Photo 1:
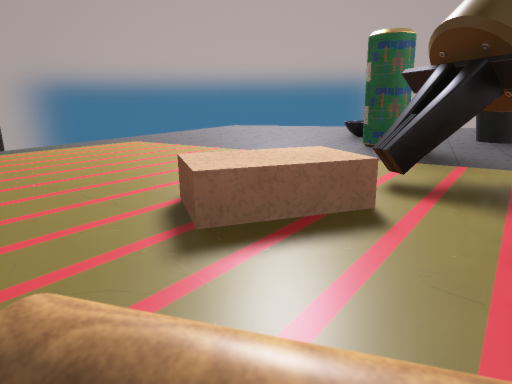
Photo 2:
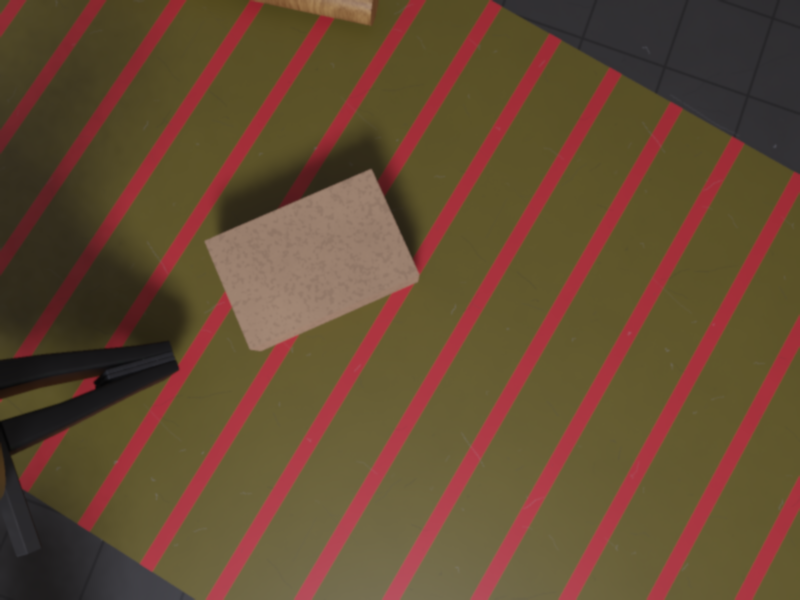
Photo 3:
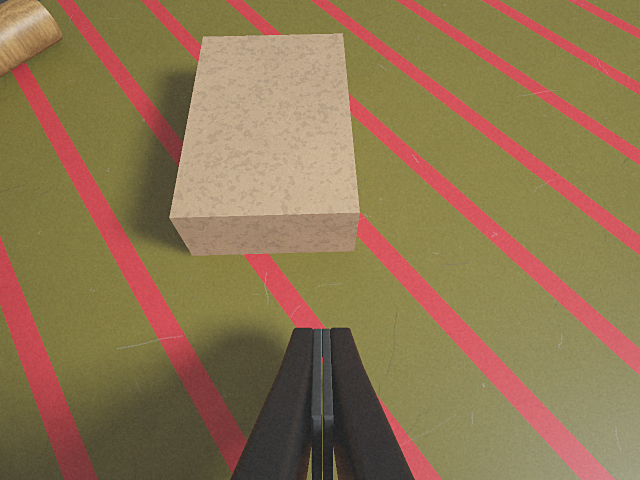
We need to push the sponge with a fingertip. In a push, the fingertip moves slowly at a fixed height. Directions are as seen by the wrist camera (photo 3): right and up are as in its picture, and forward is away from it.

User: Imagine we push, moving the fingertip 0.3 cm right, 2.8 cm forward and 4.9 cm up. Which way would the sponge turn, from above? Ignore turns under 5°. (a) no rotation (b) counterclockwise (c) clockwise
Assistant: b

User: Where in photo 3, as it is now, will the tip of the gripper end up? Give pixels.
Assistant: (330, 199)

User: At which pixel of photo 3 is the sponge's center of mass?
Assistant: (273, 136)
